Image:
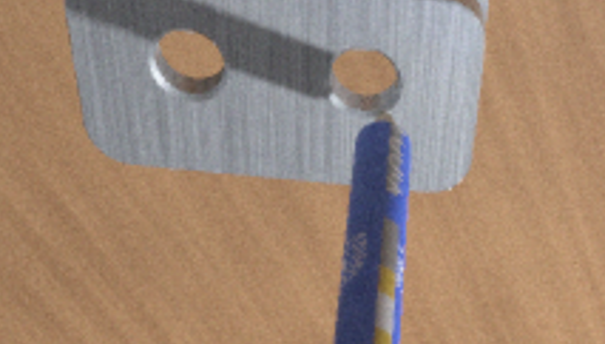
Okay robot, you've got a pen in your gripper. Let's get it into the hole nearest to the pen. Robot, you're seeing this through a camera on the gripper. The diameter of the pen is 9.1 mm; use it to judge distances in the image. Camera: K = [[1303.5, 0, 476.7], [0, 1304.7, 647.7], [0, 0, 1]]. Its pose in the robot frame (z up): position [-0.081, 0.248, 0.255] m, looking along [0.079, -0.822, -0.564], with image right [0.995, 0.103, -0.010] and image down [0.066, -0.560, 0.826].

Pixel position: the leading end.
[386, 111]

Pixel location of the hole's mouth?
[363, 83]

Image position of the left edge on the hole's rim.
[329, 78]

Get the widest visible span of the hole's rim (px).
69

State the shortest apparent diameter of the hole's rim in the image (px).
61

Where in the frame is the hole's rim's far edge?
[360, 113]

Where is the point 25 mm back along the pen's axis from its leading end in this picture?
[379, 194]

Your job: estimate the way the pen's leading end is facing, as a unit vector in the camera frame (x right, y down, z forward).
[0.00, -0.78, 0.63]

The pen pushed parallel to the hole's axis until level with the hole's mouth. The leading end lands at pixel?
[387, 97]

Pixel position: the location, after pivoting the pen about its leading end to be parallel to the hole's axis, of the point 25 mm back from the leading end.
[378, 205]

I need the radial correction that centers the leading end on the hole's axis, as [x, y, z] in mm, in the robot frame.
[-4.1, 2.2, 0.0]

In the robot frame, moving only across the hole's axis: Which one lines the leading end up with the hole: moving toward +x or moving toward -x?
-x

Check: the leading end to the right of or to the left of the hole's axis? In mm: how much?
4.2 mm right

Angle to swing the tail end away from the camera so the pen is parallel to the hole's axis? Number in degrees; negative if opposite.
+5

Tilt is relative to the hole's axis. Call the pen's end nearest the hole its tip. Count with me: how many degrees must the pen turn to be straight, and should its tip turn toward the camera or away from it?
5 degrees, toward the camera.

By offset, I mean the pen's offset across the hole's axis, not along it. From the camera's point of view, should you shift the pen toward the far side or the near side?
The near side

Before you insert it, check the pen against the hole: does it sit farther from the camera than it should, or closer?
Farther

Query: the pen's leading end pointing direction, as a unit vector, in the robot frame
[0.00, -0.08, -1.00]

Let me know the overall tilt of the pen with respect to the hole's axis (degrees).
5
